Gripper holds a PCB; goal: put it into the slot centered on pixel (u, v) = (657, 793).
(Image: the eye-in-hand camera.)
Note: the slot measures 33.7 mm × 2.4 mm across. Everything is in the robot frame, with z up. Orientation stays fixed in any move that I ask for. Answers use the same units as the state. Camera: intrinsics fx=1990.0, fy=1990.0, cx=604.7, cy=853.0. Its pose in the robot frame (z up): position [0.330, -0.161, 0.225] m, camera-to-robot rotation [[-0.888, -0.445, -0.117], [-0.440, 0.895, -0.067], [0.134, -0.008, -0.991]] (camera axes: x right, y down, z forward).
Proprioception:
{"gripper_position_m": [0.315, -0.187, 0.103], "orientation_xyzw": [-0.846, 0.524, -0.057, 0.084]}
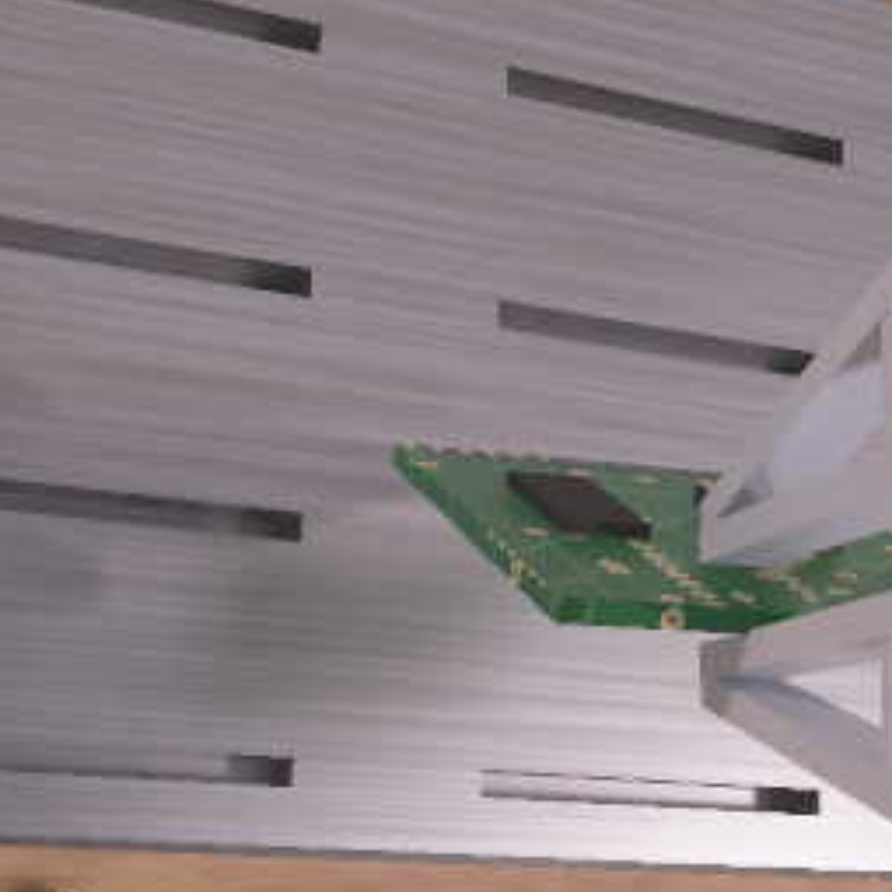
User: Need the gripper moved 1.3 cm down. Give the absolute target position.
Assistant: [0.315, -0.187, 0.090]
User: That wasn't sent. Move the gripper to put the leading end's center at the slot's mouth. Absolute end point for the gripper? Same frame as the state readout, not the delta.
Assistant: [0.297, -0.170, 0.074]
